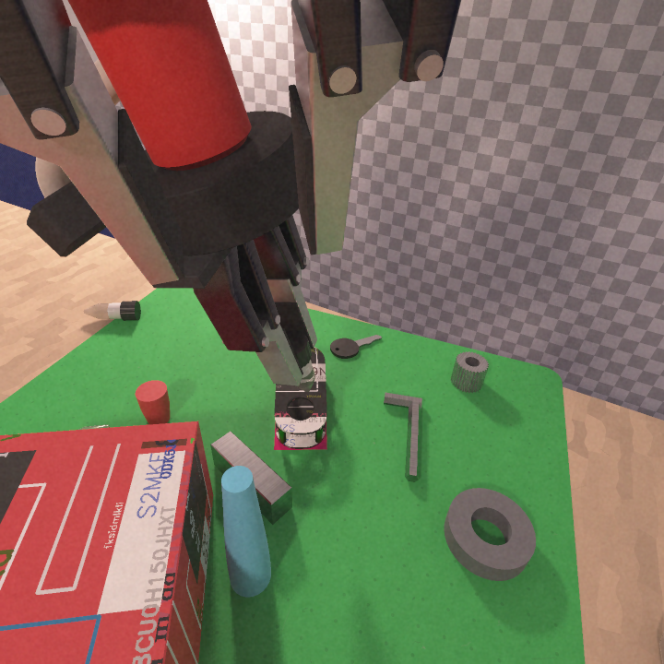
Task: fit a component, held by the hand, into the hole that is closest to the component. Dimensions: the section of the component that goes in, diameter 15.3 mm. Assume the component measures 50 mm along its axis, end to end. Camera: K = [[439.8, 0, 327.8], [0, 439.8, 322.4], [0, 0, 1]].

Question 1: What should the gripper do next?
Tilt the component's tail end 11.2° right, pivoting on its leading end. Shift the component 4.4 mm left and 1.3 mm to the far side. Then slide it straight in.
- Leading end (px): (307, 389)
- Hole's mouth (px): (300, 408)
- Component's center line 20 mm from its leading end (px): (301, 372)
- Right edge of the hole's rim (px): (313, 408)
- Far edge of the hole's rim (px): (300, 396)
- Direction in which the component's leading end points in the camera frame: [0.15, 0.66, 0.74]
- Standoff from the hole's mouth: 25.9 mm
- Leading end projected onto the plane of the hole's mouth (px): (307, 409)
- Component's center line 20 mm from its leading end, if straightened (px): (307, 372)
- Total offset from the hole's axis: 4.6 mm
